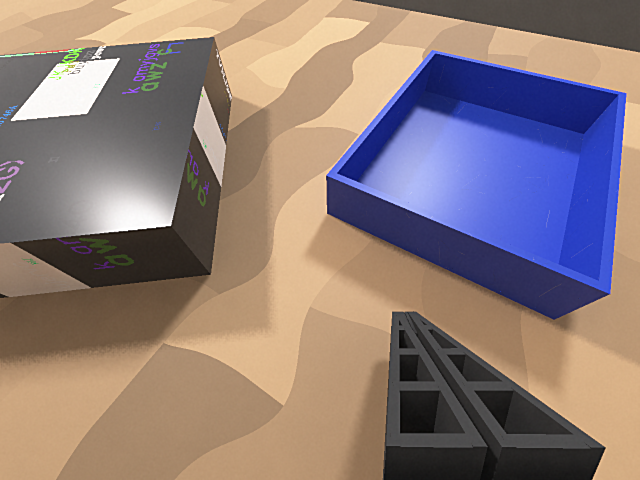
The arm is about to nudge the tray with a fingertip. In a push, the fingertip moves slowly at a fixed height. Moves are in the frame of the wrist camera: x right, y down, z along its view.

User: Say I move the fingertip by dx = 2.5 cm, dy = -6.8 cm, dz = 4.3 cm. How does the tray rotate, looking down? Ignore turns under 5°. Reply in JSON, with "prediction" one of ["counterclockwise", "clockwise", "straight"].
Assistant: {"prediction": "clockwise"}

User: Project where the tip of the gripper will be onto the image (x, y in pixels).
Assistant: (424, 184)

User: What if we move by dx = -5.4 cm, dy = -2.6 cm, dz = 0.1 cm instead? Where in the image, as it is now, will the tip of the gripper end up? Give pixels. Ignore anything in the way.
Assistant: (277, 259)

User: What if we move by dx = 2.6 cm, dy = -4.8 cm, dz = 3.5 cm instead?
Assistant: (432, 217)

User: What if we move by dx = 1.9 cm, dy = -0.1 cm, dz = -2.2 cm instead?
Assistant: (474, 334)

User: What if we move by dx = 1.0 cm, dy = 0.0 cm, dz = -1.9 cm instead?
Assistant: (446, 336)

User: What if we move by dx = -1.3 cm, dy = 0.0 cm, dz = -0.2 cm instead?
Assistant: (373, 322)
